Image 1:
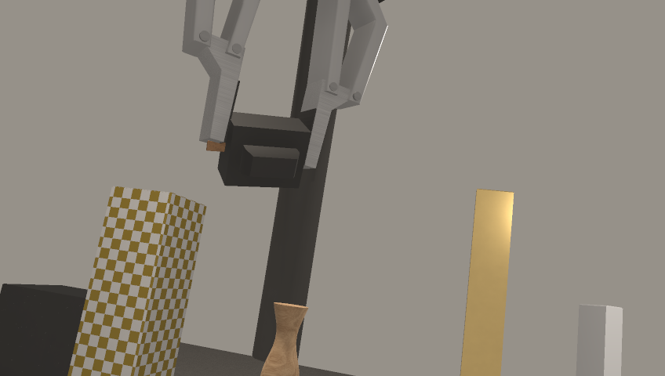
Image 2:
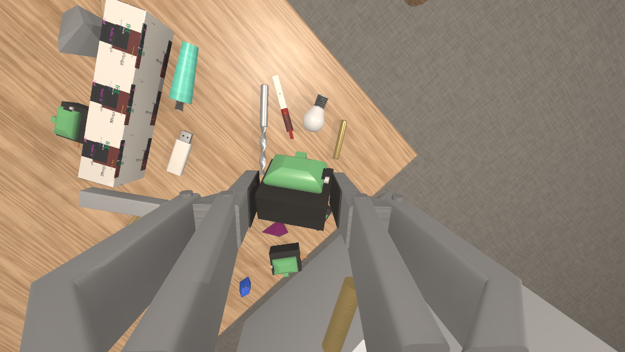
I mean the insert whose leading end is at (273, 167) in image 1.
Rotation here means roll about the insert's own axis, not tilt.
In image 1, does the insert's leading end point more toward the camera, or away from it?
toward
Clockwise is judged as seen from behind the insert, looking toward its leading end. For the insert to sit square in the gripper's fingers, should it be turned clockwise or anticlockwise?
anticlockwise
